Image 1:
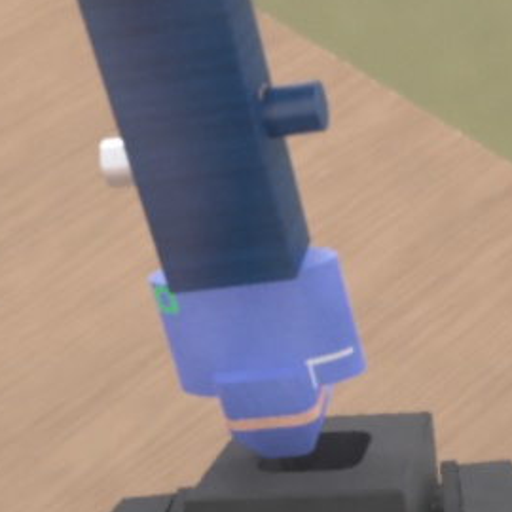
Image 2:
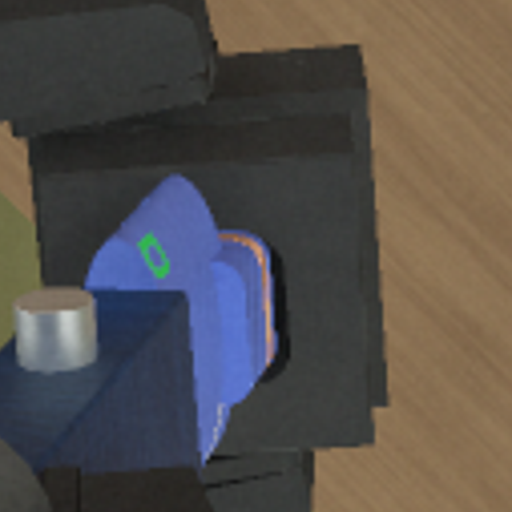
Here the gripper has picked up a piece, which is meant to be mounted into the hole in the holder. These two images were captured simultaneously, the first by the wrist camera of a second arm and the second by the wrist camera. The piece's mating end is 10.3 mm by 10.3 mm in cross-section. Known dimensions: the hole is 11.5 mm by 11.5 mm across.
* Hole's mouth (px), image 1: (315, 451)
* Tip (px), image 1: (290, 440)
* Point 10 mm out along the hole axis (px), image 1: (304, 364)
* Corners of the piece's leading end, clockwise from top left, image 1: (269, 426), (321, 422), (312, 454), (258, 459)
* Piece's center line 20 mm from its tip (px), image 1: (246, 282)
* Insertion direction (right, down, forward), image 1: [0.10, 0.96, 0.25]
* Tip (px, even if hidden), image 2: (217, 280)
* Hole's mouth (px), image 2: (208, 314)
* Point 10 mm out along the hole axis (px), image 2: (207, 368)
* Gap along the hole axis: 1 mm
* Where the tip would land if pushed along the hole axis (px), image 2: (217, 275)
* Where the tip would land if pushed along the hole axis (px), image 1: (291, 448)
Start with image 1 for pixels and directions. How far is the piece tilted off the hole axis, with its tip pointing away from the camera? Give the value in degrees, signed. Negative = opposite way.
13
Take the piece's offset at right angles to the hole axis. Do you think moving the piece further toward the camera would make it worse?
No
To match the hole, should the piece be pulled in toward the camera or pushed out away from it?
Pulled in
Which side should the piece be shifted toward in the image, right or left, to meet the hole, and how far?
Right, 3 mm
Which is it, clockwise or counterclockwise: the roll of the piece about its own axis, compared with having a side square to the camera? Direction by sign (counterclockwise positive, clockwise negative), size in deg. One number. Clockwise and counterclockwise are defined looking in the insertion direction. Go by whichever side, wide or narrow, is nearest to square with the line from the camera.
-20
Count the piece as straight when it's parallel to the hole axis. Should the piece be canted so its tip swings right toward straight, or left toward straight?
Left
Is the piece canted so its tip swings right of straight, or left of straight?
Right
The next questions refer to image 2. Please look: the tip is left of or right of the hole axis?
Right
